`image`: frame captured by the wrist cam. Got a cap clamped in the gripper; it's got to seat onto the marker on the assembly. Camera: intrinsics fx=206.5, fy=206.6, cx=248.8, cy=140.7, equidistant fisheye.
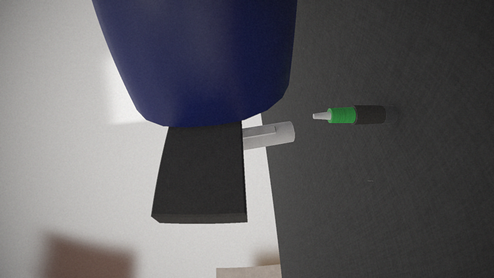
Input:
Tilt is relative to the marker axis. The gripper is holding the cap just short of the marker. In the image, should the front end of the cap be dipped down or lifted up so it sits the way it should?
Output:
down
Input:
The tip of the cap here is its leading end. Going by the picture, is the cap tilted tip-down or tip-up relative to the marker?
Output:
tip-up
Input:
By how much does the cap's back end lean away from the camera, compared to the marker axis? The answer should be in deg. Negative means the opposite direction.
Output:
-5
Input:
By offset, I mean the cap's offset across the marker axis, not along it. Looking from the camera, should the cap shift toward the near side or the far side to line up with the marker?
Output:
Near side
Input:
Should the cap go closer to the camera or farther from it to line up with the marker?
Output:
Closer
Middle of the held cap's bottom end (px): (291, 131)
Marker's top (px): (313, 116)
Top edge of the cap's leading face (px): (290, 121)
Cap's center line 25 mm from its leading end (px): (251, 137)
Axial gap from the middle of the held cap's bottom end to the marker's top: 12 mm
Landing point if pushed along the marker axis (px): (309, 130)
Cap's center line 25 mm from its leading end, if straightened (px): (251, 133)
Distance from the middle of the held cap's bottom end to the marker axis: 12 mm
